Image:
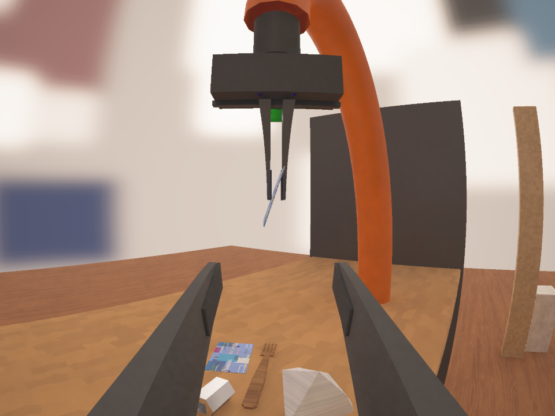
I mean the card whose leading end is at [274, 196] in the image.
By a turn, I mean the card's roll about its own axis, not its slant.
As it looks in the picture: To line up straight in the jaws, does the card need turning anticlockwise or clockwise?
anticlockwise

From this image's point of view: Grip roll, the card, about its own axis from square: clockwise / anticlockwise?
clockwise

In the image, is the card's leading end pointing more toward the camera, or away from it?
toward

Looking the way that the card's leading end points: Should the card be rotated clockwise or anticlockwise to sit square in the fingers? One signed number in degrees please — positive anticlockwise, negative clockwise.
-19
